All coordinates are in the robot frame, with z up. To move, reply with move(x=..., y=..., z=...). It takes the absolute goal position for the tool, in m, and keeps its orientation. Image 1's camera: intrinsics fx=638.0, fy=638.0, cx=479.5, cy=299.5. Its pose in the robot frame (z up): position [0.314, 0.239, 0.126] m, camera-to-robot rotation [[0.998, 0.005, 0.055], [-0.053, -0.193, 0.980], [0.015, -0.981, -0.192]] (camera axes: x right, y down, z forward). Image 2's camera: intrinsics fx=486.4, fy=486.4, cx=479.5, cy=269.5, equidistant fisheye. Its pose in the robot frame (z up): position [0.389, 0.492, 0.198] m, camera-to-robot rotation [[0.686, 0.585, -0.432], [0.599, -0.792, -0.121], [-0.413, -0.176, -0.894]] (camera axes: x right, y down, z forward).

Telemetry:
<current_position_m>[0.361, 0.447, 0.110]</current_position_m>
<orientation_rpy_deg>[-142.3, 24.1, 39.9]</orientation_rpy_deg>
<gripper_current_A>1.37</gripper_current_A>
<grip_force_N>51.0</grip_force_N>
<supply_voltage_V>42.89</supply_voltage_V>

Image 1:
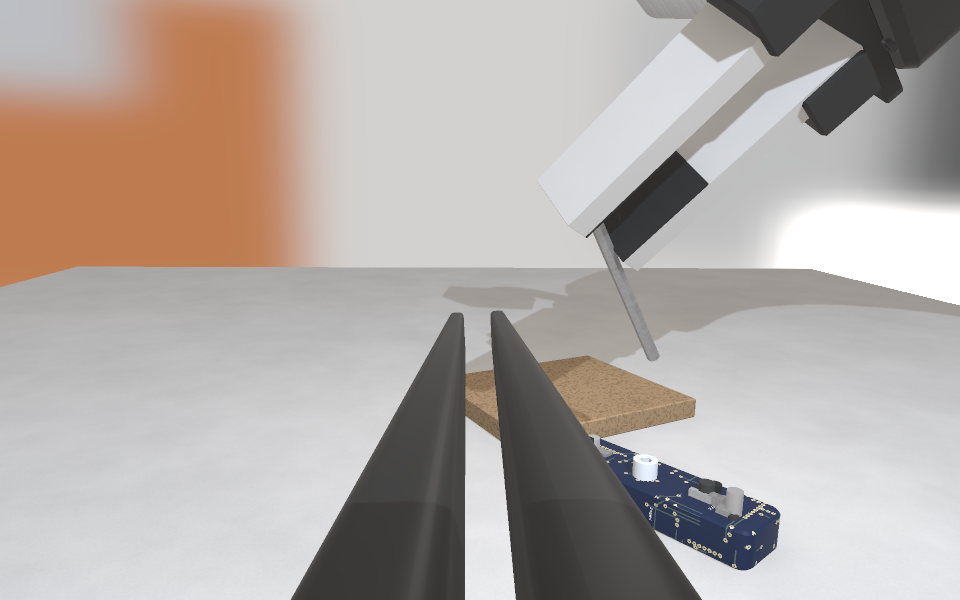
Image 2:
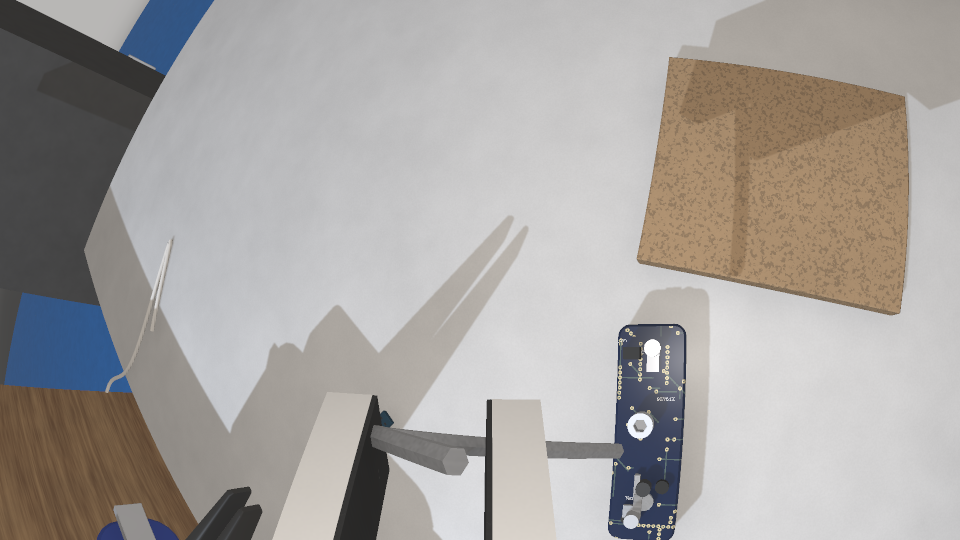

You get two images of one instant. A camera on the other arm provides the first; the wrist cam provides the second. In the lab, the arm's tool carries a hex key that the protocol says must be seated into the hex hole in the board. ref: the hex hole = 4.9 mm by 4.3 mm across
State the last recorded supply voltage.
42.89 V

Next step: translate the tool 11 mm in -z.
move(x=0.361, y=0.447, z=0.099)

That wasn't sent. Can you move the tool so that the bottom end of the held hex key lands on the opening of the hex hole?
move(x=0.361, y=0.450, z=0.069)
